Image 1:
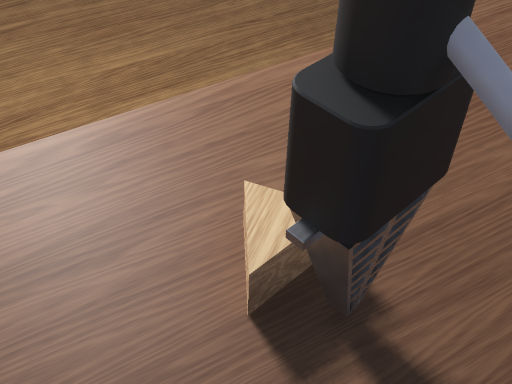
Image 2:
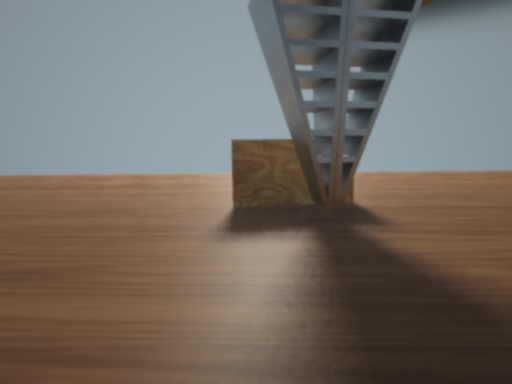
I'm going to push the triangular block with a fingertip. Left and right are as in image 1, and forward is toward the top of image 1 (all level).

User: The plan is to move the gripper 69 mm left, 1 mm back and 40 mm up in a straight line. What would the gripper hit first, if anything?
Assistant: The triangular block
